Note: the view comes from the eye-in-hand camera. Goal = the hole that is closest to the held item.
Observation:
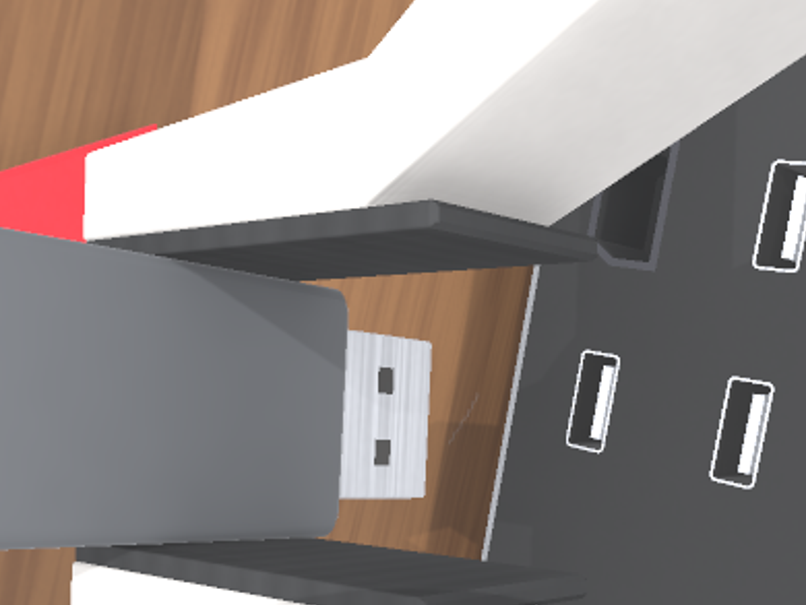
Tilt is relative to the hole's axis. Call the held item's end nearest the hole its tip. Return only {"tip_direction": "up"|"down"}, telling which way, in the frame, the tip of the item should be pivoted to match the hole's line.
{"tip_direction": "up"}

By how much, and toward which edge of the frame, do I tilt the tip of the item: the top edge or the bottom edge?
2.2° toward the top edge

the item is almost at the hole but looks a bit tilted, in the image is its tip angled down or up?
its tip is angled down.

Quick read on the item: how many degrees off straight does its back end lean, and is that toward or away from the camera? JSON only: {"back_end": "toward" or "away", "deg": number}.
{"back_end": "away", "deg": 1.9}

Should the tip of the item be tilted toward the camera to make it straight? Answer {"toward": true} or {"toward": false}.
{"toward": false}

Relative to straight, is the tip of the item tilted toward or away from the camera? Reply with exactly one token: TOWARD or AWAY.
TOWARD

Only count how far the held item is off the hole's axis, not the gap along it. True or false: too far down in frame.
False

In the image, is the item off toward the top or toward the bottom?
Top

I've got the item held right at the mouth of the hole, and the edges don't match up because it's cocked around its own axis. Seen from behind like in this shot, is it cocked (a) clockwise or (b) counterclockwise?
b

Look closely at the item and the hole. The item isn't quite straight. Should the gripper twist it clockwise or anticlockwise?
clockwise

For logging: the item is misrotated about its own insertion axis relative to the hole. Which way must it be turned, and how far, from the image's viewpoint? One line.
clockwise 9.9 degrees
